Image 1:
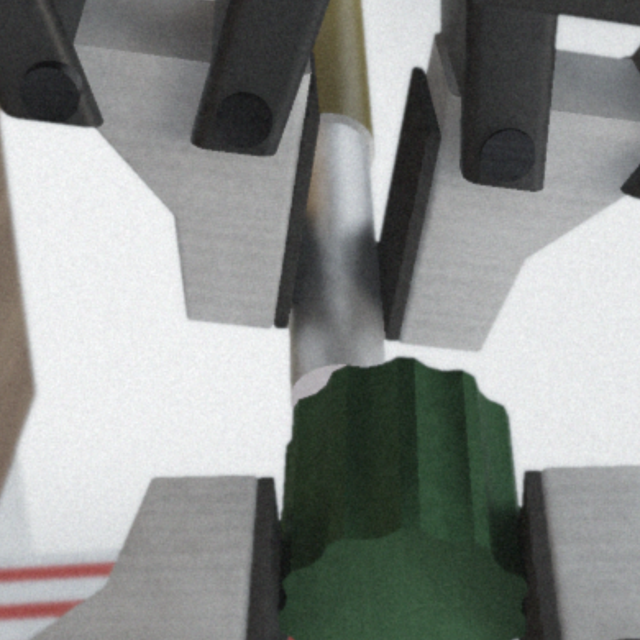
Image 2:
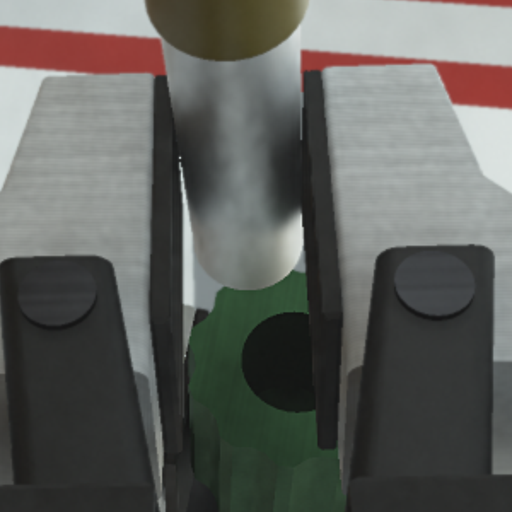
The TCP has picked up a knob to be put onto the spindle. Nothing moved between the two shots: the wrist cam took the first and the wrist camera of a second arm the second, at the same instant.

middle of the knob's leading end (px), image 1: (398, 442)
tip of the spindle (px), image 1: (339, 399)
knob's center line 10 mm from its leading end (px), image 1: (401, 535)
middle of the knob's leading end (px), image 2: (295, 361)
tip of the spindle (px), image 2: (248, 239)
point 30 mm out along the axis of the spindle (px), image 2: (259, 372)
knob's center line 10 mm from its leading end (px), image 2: (290, 410)
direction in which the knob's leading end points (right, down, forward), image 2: [-0.01, -0.61, -0.79]
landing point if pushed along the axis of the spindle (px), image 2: (294, 313)
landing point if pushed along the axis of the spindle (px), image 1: (391, 351)

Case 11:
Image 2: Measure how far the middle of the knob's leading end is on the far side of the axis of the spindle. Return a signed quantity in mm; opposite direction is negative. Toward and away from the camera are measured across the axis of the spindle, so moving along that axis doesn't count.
-6.5

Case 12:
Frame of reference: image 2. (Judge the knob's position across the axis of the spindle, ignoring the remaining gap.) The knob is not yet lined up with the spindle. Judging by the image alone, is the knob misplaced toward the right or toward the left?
Toward the right

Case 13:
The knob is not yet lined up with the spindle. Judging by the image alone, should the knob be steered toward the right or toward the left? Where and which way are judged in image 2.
Toward the left

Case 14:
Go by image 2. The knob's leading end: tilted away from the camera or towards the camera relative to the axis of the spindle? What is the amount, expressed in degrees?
4.3 degrees away

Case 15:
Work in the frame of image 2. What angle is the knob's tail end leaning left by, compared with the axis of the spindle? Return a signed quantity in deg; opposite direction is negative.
+3.5

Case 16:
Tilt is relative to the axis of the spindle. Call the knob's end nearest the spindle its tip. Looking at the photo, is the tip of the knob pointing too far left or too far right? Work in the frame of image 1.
It's pointing too far right.

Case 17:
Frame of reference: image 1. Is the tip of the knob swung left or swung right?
It's swung right.
